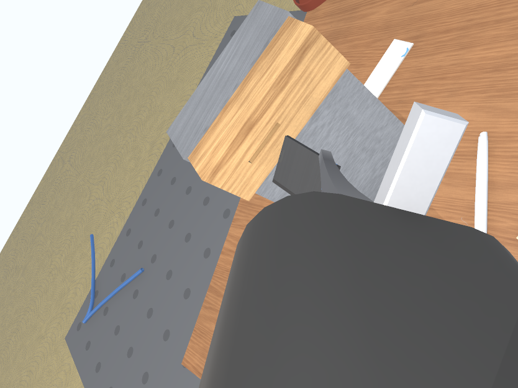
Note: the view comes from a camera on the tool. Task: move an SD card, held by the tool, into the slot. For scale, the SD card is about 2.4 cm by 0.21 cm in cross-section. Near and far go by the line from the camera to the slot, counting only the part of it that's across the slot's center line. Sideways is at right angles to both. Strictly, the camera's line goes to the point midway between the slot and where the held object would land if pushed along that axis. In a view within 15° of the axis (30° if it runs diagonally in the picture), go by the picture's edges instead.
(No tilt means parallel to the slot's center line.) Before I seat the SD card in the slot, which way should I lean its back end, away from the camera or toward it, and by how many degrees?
Toward the camera, by 12 degrees.

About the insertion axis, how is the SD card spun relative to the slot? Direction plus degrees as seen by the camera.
CCW 25°

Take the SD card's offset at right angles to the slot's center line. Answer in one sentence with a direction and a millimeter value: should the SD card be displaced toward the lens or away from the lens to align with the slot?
It should be displaced 1.0 mm away from the lens.
